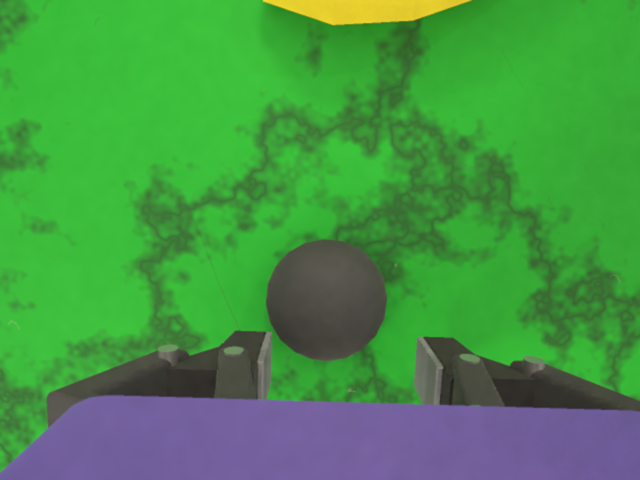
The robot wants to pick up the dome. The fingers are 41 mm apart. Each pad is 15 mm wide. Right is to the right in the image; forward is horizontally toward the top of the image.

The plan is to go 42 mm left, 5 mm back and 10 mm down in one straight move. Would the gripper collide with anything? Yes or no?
Yes
